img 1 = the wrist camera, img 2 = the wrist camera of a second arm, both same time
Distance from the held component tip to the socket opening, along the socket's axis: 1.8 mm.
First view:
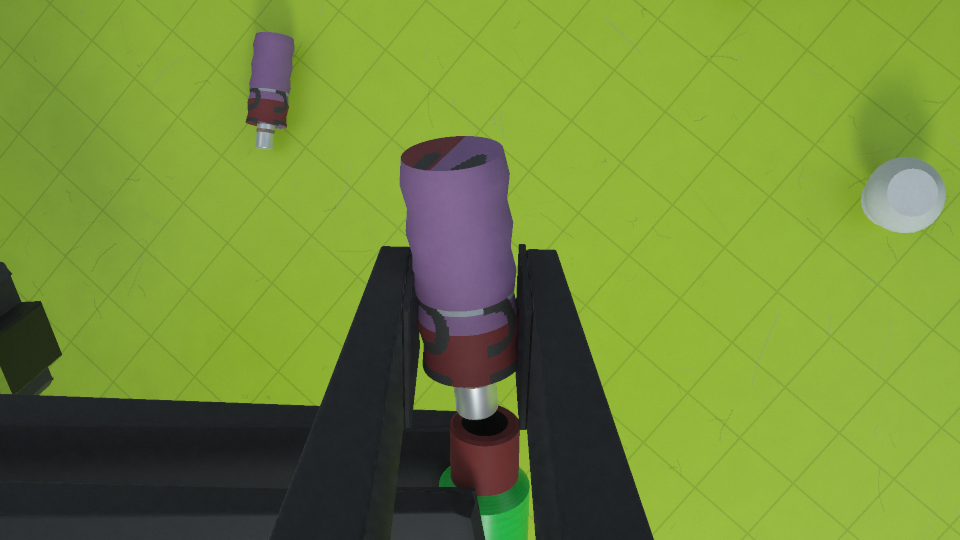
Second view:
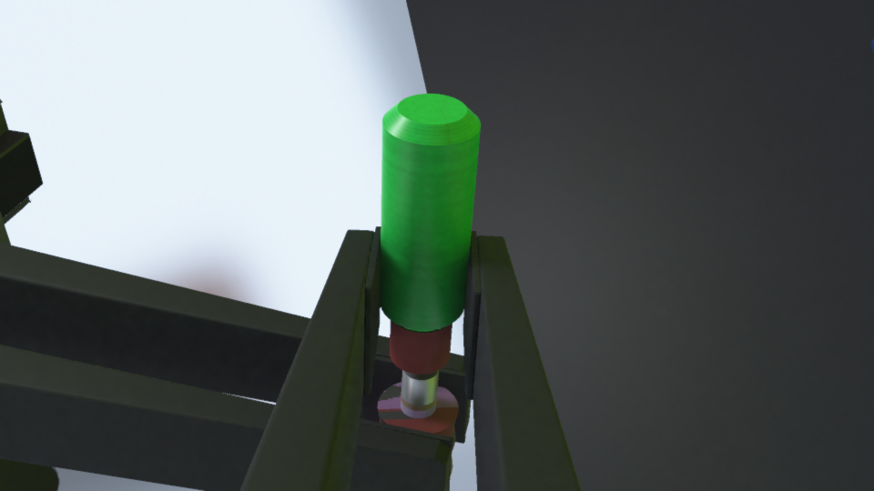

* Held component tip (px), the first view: (477, 407)
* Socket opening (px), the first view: (484, 422)
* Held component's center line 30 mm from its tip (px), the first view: (455, 185)
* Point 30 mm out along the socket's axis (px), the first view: (486, 201)
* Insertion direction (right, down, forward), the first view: [0.00, 0.89, 0.45]
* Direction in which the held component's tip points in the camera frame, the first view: [0.08, 0.89, 0.44]
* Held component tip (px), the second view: (420, 369)
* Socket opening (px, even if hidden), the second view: (419, 355)
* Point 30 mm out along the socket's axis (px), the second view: (412, 488)
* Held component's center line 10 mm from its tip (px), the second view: (417, 420)
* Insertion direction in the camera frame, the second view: [0.05, -0.82, -0.57]
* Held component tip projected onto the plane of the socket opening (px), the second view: (421, 360)
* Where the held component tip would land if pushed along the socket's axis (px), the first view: (477, 419)
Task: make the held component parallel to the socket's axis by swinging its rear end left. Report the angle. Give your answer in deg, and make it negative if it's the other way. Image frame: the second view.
-0.8
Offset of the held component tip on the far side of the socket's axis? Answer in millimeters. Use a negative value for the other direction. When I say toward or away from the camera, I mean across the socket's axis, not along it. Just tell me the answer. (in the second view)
-1
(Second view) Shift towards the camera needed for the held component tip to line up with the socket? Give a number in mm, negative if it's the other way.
-1
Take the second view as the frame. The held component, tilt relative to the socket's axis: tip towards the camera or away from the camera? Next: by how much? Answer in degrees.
Away, 4.8°
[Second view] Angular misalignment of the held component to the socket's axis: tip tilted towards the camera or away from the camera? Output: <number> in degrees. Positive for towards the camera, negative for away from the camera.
-4.8
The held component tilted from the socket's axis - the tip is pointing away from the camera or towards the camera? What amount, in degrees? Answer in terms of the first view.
Towards, 0.1°
